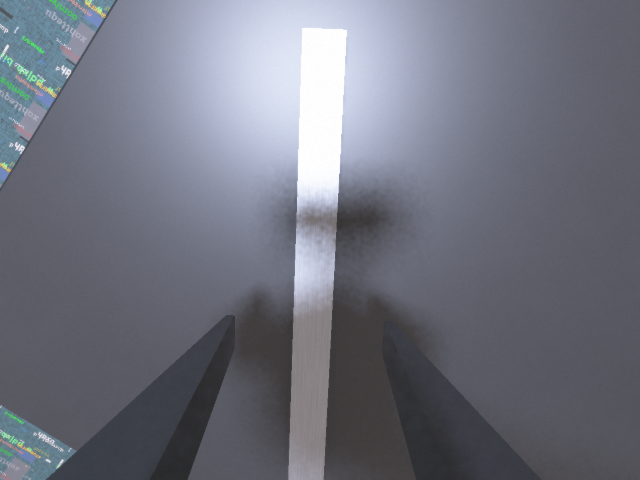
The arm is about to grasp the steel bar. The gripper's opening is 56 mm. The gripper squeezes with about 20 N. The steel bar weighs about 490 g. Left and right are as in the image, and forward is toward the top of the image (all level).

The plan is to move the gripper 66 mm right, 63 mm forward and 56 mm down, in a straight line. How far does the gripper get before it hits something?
All the way

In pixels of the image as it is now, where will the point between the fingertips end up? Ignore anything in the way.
(451, 157)

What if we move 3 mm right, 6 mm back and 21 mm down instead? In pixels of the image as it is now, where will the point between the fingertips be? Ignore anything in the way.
(316, 326)

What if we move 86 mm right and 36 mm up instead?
(591, 382)

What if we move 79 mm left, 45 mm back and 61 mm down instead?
(162, 364)

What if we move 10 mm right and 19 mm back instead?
(334, 379)
